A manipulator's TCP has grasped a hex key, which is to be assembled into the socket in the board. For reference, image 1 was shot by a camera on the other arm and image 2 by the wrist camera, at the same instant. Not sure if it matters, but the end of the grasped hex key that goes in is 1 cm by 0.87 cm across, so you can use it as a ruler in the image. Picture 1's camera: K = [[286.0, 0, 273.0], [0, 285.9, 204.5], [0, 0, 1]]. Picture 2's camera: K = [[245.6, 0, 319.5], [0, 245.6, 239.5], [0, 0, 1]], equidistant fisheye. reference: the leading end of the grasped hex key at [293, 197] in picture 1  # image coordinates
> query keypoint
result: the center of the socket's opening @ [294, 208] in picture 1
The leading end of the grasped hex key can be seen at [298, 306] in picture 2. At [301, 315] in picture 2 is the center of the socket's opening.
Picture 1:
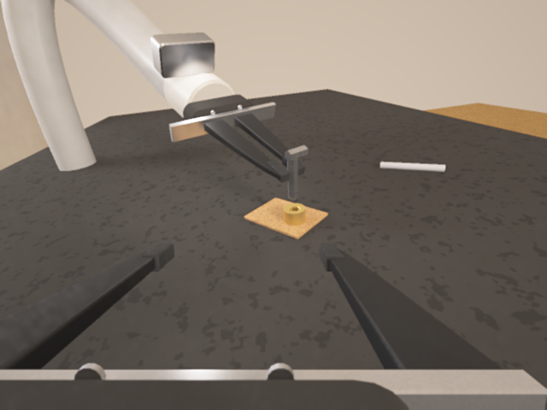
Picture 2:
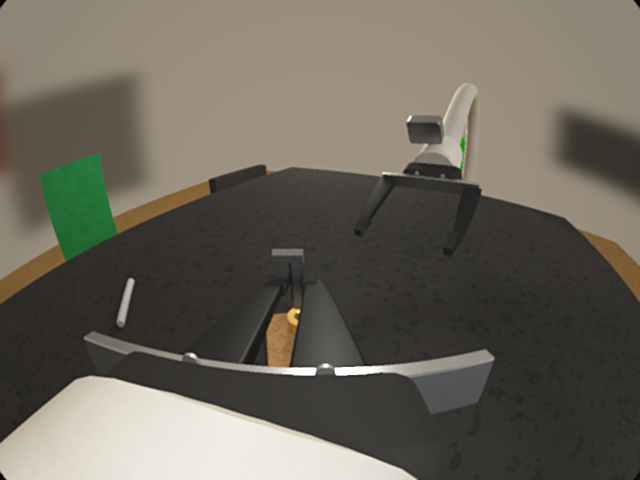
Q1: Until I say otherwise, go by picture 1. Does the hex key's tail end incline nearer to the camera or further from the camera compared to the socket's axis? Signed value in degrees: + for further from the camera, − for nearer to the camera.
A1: -2
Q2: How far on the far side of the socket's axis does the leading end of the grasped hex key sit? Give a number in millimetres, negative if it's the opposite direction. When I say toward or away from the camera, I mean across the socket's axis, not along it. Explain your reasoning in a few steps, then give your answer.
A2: Picture 1: bottom at [293, 197], socket at [294, 208]
Picture 2: bottom at [298, 306], socket at [301, 315]
Let g be the gap along the axis, d the offset away from picture 1's camera, and s the offset to the right in picture 1
s ≈ -0.2 mm
In picture 1 it looks 10.6 mm out along the axis: 0.88 g + 0.47 d = 10.6
In picture 2 it looks 7.0 mm out along the axis: 0.71 g - 0.49 d + 0.5 s = 7.0
Solving: g = 11.2 mm, d = 1.7 mm
Answer: 1.7
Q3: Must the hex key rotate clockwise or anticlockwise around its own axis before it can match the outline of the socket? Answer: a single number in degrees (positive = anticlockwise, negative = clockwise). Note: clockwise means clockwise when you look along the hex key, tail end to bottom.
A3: 11
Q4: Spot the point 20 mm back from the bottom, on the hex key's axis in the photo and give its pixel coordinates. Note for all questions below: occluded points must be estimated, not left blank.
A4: [292, 177]
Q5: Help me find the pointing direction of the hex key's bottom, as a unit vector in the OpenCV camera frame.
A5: [0.05, 0.87, 0.49]
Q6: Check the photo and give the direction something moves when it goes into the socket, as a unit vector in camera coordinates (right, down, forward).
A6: [0.10, 0.88, 0.46]
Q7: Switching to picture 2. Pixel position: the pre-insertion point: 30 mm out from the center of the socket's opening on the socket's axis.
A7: [299, 285]
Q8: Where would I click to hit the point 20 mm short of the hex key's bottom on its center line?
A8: [297, 284]
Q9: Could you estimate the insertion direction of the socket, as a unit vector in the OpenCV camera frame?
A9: [0.00, 0.89, 0.45]
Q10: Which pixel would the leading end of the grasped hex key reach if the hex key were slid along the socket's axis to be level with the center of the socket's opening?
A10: [299, 317]
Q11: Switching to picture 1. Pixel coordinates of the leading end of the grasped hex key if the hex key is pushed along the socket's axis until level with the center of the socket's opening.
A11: [293, 207]
